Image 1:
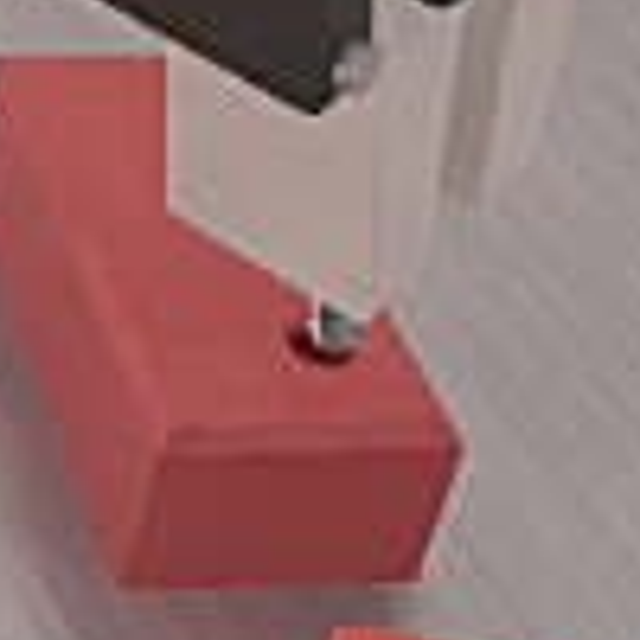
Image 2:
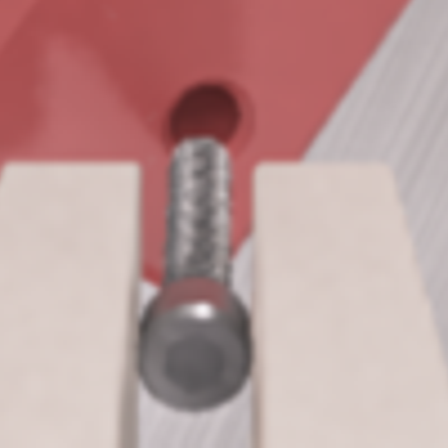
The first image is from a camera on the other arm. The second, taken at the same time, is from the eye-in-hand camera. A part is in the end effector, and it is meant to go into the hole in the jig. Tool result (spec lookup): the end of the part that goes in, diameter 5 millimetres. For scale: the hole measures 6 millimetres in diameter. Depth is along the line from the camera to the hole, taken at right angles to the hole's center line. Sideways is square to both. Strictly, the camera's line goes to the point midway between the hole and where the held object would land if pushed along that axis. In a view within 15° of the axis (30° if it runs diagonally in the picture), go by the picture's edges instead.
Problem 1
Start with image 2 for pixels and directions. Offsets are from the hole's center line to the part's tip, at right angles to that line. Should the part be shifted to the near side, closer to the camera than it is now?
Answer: Yes
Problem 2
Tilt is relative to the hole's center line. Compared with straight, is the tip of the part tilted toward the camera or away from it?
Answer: The tip is tilted 8° away from the camera.
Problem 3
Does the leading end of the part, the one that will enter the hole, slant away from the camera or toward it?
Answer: away
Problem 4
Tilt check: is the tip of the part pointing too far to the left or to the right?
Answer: right
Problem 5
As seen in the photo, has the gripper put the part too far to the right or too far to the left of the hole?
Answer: It has put it too far to the left.
